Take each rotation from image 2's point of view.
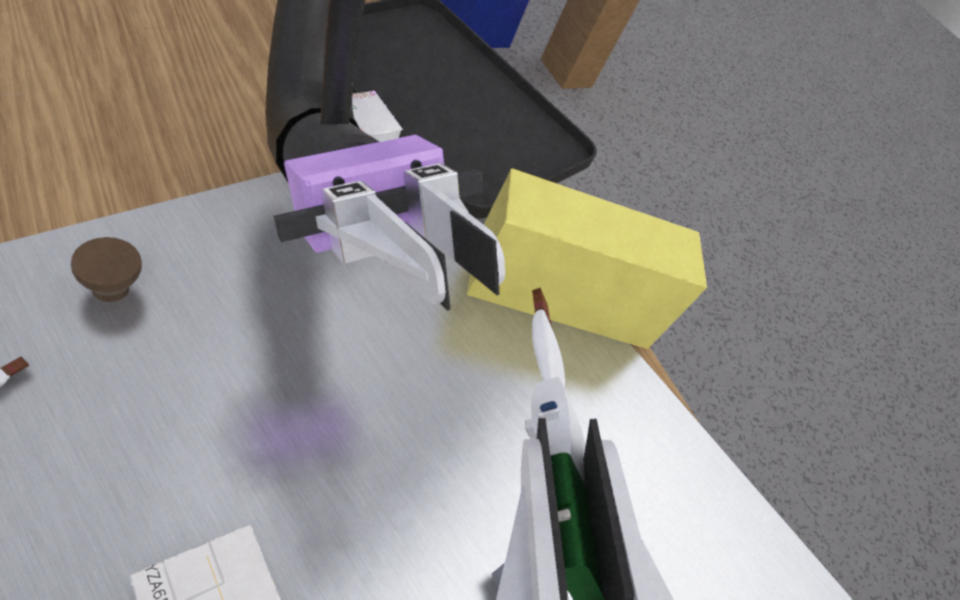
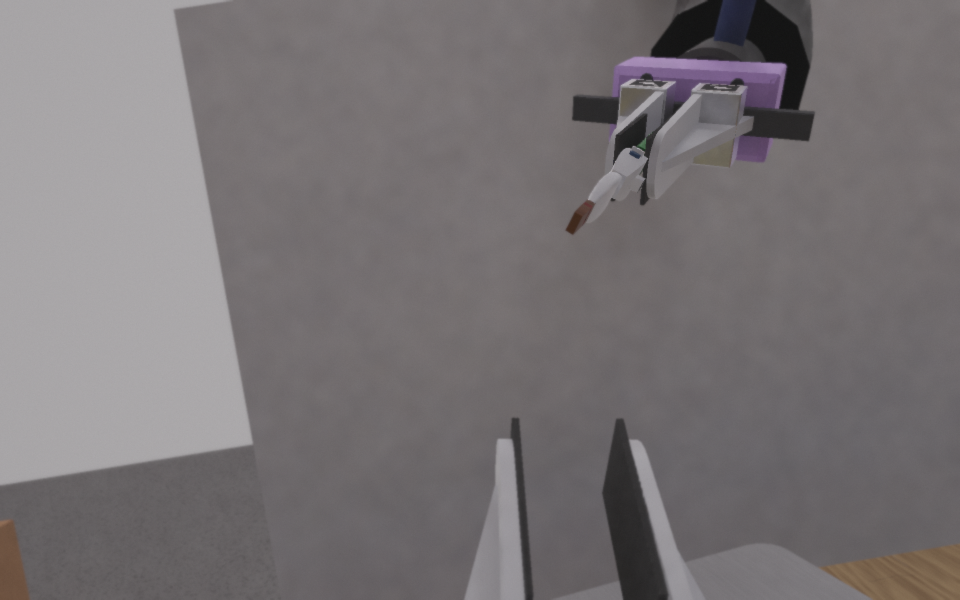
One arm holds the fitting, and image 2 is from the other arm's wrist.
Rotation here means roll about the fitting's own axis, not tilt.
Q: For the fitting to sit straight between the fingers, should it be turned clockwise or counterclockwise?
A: counterclockwise

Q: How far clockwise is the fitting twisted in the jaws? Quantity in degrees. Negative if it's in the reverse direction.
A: 23
